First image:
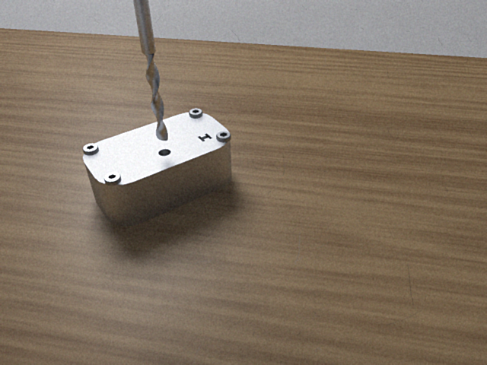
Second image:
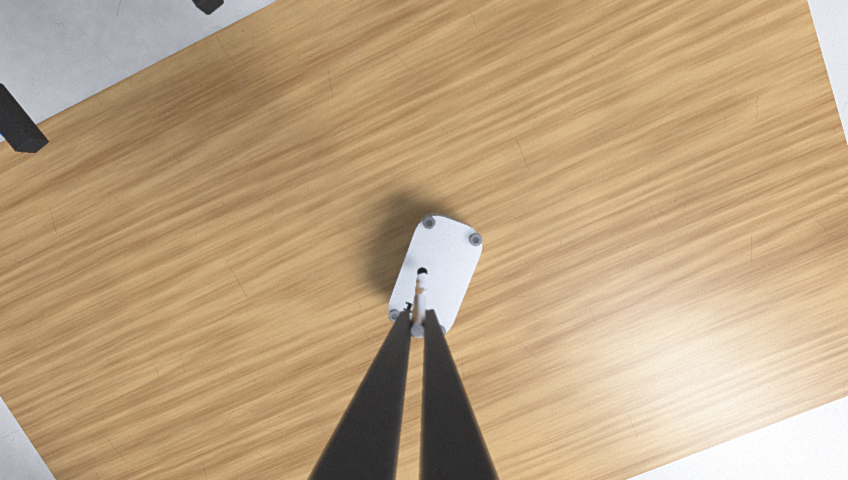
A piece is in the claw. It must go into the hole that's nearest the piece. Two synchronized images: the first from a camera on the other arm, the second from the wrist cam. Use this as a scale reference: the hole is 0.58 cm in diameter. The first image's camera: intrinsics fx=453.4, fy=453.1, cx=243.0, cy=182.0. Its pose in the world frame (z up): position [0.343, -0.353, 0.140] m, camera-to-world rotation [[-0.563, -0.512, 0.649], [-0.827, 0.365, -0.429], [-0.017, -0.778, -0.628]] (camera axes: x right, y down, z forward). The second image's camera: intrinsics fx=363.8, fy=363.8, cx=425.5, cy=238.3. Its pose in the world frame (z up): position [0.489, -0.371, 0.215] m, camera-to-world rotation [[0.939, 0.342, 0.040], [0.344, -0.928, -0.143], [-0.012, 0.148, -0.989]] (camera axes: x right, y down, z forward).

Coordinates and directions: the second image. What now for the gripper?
It's lined up and straight, so slide it straight in.
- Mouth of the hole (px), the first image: (164, 152)
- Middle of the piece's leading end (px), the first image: (162, 139)
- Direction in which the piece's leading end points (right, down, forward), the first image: [0.02, 0.78, 0.63]
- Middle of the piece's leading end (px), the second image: (421, 275)
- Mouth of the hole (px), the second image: (422, 272)
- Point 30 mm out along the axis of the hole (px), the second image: (420, 288)
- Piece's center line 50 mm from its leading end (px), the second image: (419, 308)
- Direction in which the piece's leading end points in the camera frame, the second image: [0.01, -0.15, 0.99]
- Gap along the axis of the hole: 7.1 mm
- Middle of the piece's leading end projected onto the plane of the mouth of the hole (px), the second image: (422, 272)
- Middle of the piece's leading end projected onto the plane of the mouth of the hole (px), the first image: (164, 152)
